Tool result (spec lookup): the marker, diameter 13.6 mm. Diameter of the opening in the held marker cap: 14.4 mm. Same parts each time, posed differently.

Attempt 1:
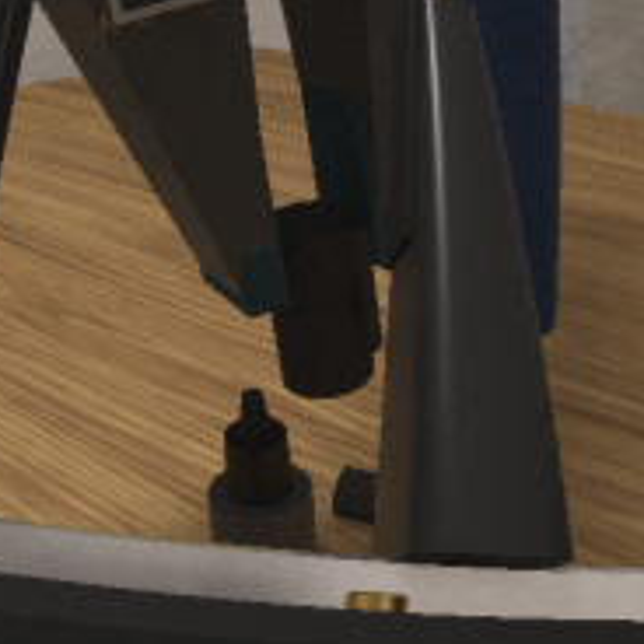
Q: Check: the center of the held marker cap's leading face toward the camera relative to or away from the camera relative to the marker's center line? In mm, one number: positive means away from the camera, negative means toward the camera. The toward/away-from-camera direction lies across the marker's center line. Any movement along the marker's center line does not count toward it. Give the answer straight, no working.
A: -3.1
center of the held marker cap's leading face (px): (328,374)

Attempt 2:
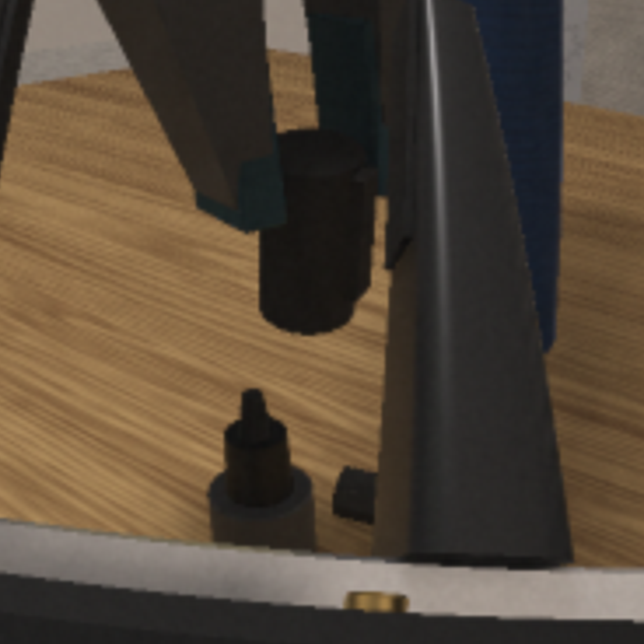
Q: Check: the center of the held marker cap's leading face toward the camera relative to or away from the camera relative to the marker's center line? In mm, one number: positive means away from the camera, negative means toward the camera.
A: -3.6
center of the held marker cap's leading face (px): (306,307)

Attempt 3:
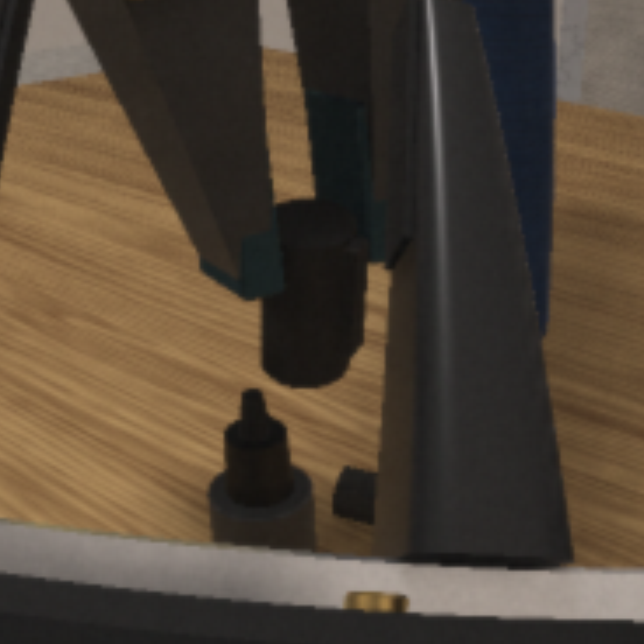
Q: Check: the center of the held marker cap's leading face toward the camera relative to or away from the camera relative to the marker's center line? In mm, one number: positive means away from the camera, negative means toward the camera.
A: 6.1
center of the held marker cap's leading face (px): (305,361)

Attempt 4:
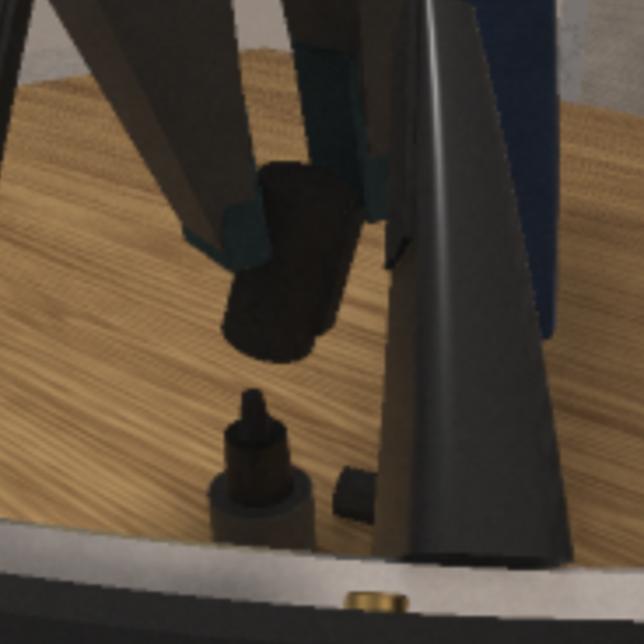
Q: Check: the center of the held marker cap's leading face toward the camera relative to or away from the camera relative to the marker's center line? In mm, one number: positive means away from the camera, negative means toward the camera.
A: -3.2
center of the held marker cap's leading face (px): (267,337)

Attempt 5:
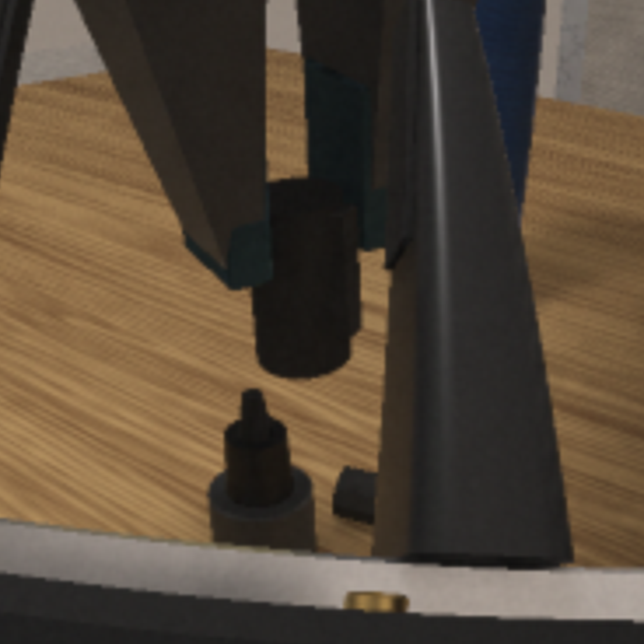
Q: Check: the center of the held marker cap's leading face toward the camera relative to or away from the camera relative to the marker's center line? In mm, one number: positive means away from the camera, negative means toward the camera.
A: -4.4
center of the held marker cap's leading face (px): (304,356)

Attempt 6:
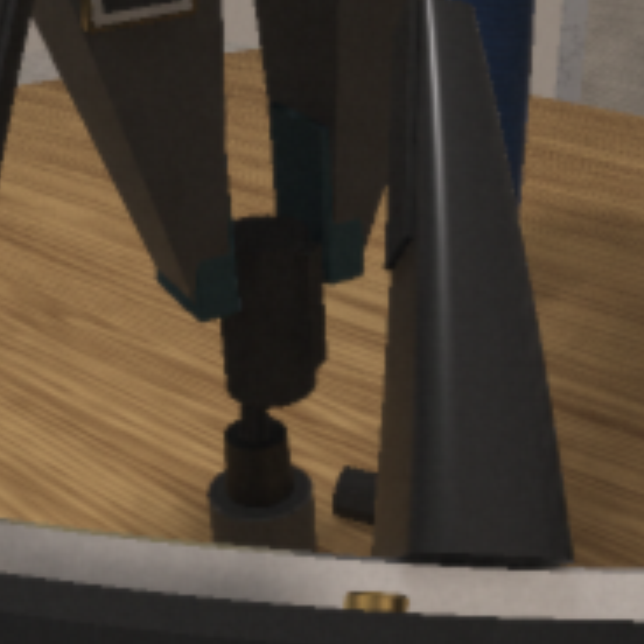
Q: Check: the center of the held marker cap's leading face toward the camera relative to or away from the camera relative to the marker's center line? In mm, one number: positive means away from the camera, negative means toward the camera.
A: 0.5
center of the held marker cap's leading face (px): (271,385)

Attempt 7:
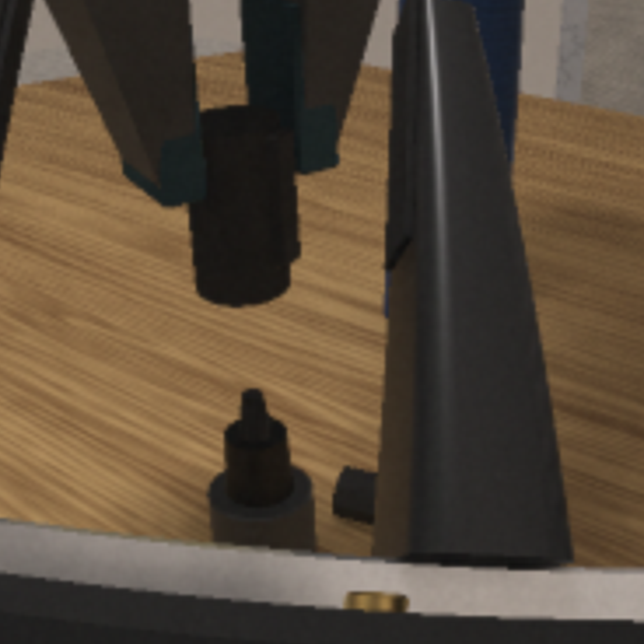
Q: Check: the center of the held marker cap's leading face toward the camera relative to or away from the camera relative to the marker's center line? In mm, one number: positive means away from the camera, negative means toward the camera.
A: 0.0
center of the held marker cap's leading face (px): (243,286)

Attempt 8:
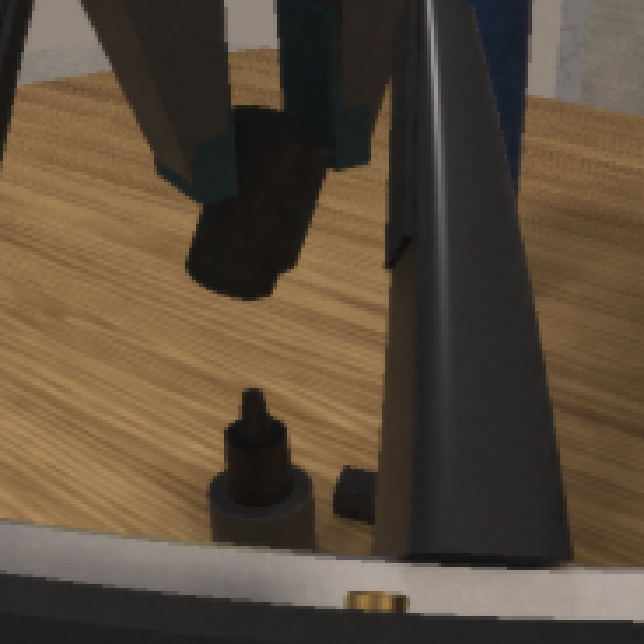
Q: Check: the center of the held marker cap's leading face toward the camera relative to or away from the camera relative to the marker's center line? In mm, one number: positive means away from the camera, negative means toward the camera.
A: 7.2
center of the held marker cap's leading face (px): (229,278)
